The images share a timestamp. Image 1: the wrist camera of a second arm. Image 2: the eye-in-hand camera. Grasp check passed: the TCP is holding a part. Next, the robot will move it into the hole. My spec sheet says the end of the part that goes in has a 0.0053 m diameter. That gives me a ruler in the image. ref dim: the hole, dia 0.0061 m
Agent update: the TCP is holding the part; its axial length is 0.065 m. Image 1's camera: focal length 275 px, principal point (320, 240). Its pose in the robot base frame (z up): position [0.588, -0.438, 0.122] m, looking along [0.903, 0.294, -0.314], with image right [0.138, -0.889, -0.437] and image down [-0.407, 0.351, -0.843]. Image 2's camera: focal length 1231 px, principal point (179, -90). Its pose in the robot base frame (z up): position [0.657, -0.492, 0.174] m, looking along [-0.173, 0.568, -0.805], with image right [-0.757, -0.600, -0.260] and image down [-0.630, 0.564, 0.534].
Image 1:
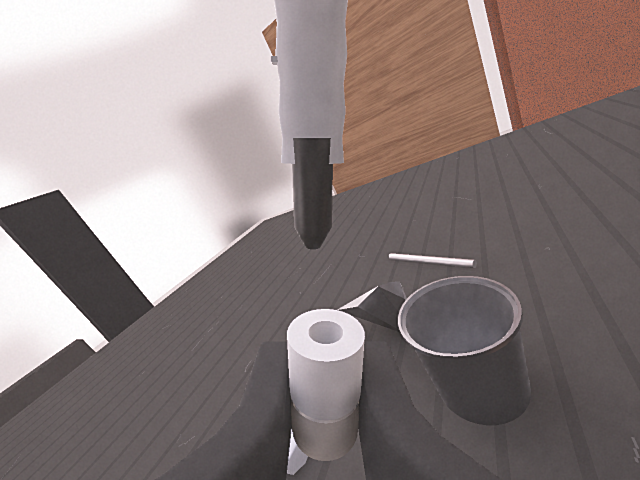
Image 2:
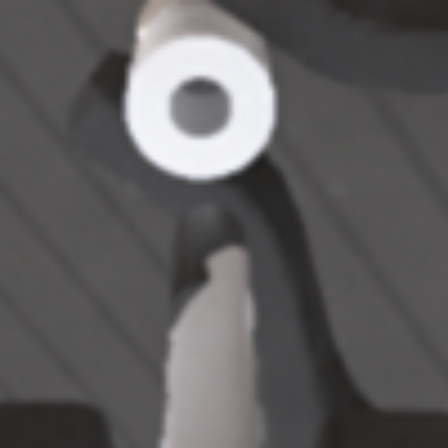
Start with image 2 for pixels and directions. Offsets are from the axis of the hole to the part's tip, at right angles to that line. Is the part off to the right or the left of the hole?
It's off to the right.
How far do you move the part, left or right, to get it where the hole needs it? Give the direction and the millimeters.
0.7 mm left
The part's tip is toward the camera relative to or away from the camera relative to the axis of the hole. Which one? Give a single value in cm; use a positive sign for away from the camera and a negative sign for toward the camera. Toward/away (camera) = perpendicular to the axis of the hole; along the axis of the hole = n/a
0.28
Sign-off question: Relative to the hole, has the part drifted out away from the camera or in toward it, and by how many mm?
Out away from the camera, 2.8 mm
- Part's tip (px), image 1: (313, 246)
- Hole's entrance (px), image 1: (325, 331)
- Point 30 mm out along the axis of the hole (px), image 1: (327, 151)
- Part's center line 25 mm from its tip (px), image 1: (311, 41)
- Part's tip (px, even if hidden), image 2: (209, 219)
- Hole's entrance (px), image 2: (200, 107)
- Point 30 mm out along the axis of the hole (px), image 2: (199, 266)
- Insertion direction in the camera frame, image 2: [0.02, -0.20, 0.98]
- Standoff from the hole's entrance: 1.69 cm
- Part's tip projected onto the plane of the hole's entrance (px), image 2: (208, 137)
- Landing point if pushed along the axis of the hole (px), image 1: (314, 340)
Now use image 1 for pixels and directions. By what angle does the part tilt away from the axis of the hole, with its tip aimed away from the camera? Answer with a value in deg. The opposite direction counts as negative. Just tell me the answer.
0
